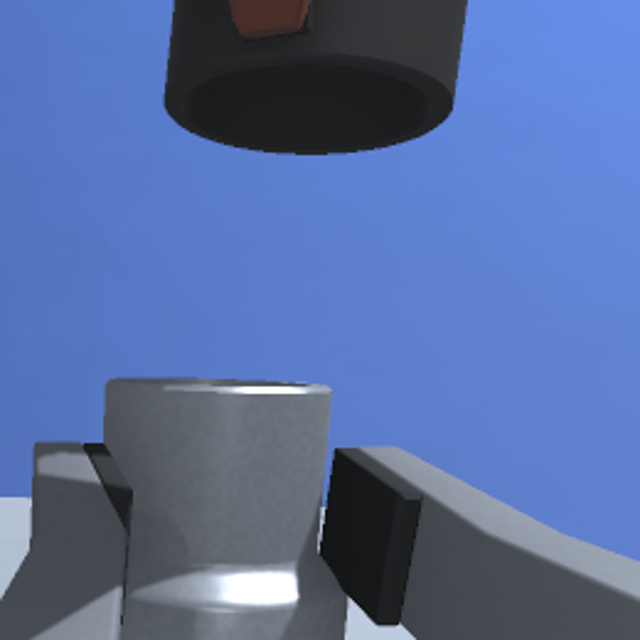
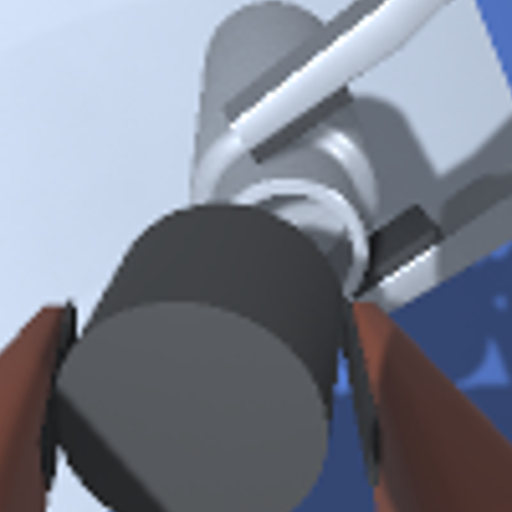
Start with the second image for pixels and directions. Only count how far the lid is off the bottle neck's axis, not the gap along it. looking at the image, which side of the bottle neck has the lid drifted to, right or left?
left
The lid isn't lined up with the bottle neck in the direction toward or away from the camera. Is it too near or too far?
Too near
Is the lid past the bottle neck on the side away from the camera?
No
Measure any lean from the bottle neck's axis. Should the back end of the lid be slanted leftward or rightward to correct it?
It should be slanted rightward.
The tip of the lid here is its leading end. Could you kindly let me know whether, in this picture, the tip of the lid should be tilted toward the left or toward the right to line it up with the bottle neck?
The tip should be tilted toward the left.
